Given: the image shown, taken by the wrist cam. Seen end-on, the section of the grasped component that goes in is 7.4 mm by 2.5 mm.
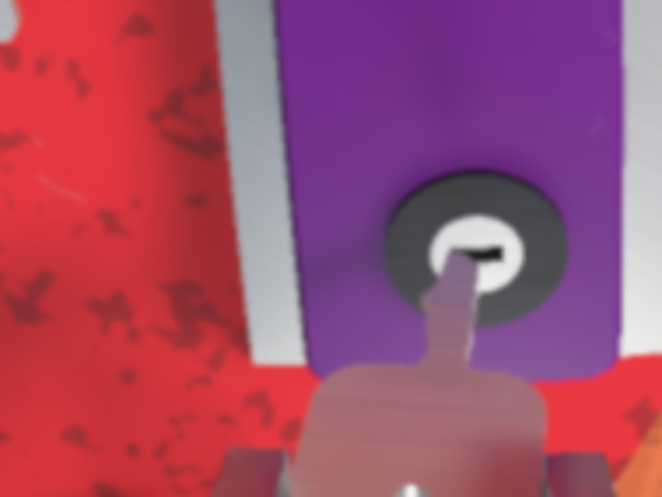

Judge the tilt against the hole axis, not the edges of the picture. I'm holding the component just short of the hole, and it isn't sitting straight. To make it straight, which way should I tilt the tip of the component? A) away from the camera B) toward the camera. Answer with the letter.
A
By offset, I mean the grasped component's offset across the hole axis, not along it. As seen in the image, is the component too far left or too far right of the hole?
Too far left
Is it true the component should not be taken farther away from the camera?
No
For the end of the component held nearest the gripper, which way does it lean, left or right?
left
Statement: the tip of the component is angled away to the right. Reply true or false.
true
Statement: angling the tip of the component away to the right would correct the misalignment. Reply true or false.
false
